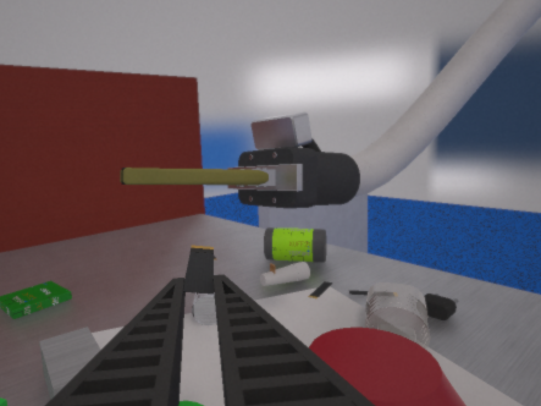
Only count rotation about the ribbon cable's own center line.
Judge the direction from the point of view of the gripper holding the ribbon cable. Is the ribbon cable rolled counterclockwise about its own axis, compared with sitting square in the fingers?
no

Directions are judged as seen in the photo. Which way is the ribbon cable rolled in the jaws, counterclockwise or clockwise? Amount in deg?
clockwise, 8 degrees

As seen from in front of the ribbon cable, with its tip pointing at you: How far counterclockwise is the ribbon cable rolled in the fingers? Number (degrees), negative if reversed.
8

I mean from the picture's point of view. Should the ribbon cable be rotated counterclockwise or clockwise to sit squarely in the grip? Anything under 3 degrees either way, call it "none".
counterclockwise
